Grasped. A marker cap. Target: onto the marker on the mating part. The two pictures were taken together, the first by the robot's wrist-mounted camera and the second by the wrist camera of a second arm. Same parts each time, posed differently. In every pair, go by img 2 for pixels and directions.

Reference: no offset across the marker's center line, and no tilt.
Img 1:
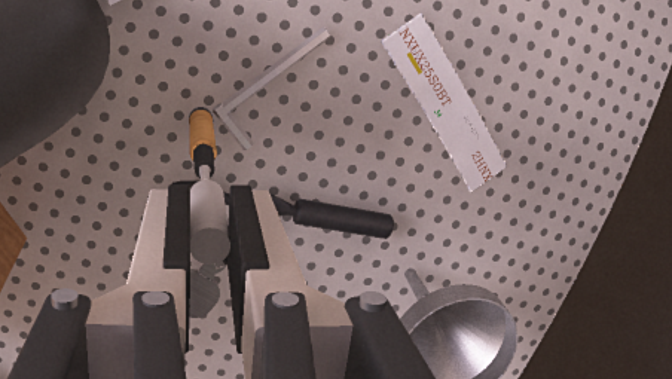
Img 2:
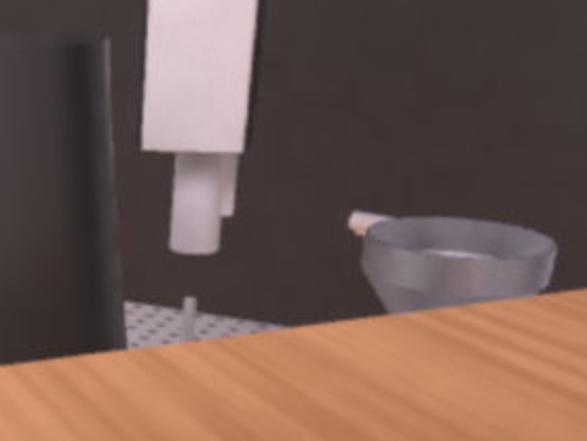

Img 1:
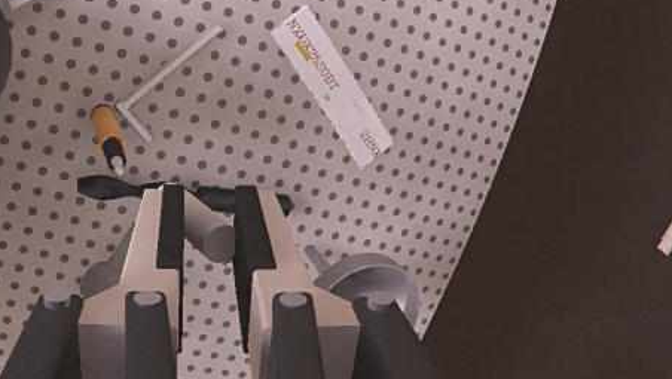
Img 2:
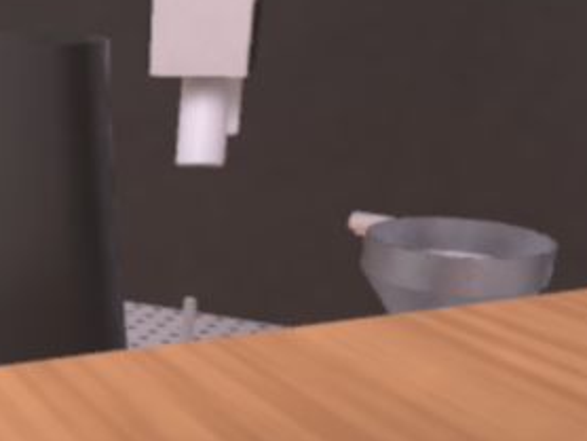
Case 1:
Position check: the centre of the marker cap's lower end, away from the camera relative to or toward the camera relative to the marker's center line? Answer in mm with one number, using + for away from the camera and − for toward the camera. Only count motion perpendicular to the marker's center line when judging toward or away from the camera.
10.8
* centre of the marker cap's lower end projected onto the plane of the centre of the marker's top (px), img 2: [190, 284]

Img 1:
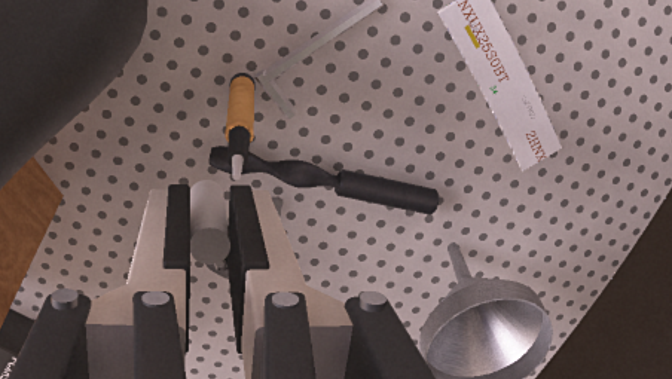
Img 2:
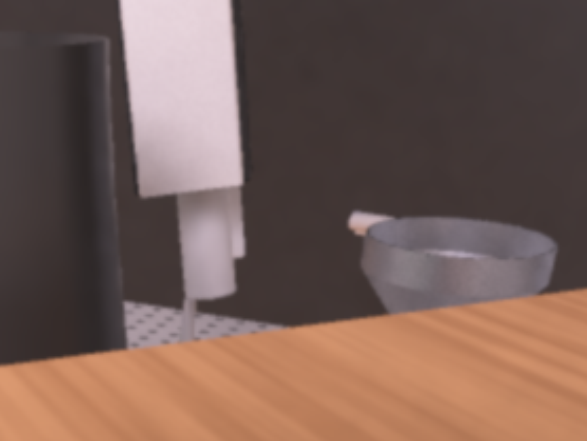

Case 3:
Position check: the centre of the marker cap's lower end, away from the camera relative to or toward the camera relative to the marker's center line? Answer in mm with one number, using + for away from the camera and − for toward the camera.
-8.2
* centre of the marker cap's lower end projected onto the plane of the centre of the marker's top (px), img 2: [208, 312]

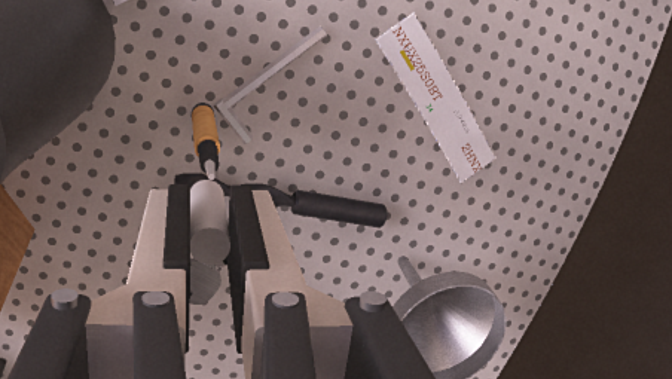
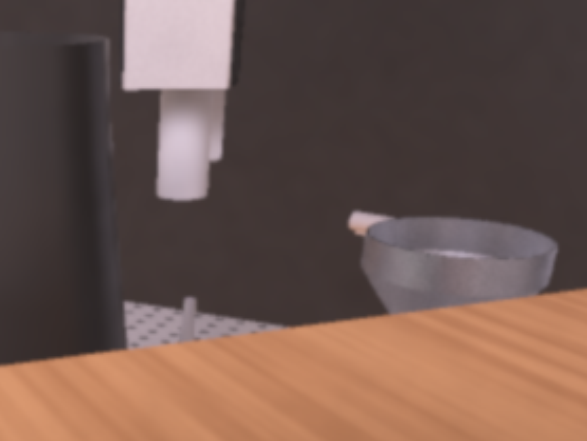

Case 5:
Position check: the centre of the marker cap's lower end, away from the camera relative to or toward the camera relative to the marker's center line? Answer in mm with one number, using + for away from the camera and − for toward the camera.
-2.4
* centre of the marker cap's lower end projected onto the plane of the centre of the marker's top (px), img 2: [174, 301]

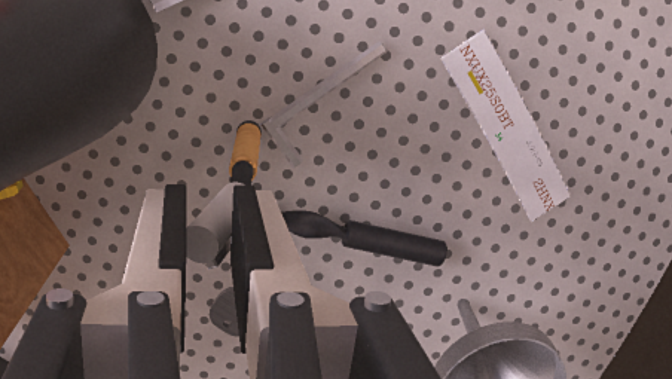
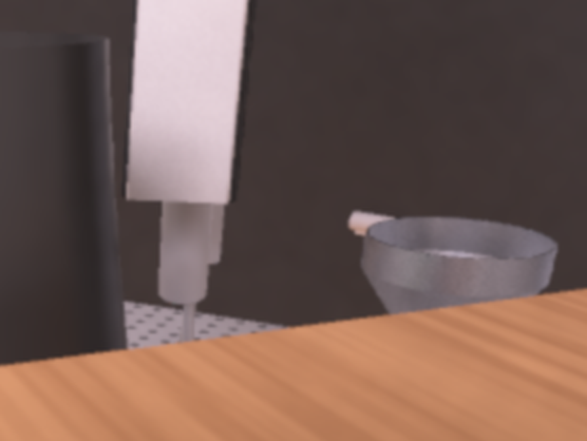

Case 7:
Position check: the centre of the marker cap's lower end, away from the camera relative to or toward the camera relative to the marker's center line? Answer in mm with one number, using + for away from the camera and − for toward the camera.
0.0
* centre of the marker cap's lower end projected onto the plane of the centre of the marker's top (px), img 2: [181, 298]

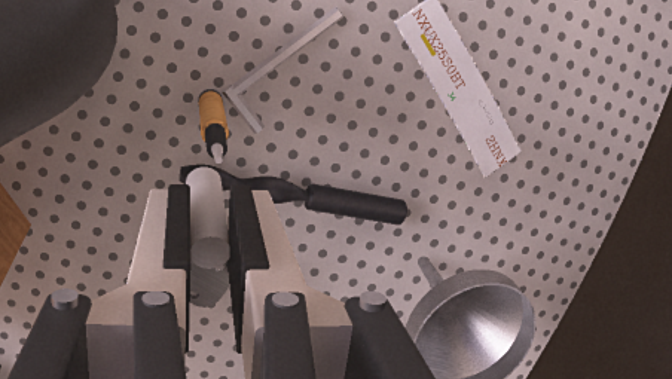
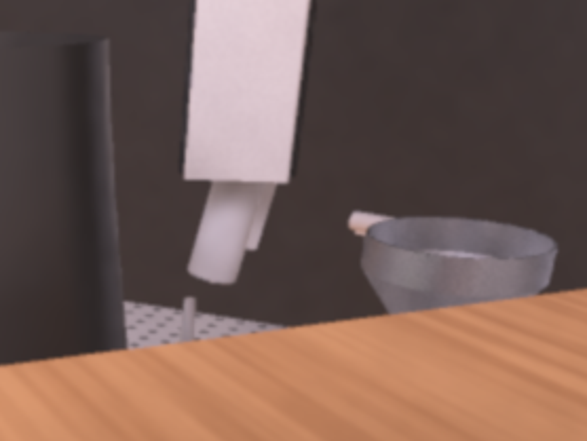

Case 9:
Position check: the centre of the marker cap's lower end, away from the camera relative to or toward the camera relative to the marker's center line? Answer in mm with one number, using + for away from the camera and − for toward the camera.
-4.5
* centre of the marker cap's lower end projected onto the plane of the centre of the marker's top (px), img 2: [208, 306]
